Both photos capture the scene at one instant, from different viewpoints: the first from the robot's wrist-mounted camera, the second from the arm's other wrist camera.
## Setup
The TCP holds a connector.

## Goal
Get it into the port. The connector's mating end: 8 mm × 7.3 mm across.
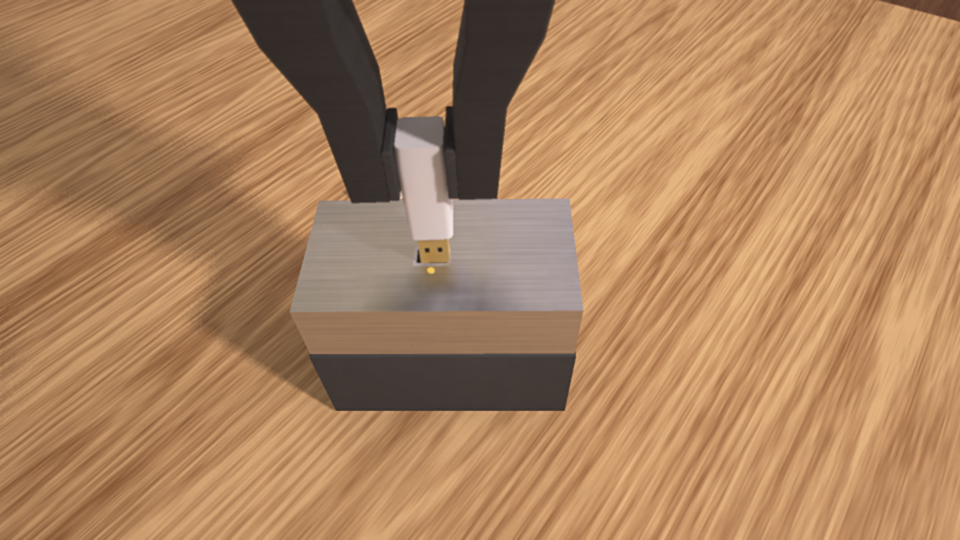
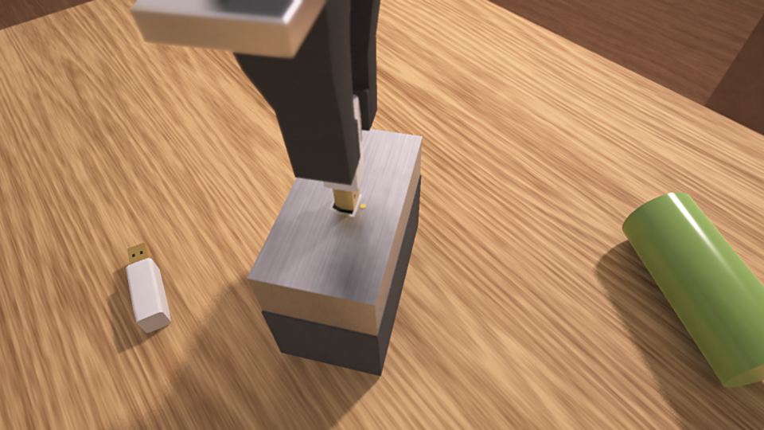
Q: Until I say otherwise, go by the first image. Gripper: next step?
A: Shift the connector 0.9 mm left and 0.6 mm away from the camera. Then push it straight in.
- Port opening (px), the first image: (432, 252)
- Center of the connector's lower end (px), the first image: (435, 253)
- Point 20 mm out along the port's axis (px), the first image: (425, 202)
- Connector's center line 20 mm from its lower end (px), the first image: (429, 203)
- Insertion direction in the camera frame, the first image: [0.02, 0.63, 0.78]
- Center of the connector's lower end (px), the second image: (347, 201)
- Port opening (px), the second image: (345, 203)
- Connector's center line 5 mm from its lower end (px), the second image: (345, 191)
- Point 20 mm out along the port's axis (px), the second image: (339, 163)
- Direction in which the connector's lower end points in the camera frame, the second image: [0.02, 0.62, 0.78]
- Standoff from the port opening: 0.2 mm
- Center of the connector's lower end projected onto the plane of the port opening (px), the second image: (347, 201)
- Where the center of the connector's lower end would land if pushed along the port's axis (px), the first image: (435, 253)
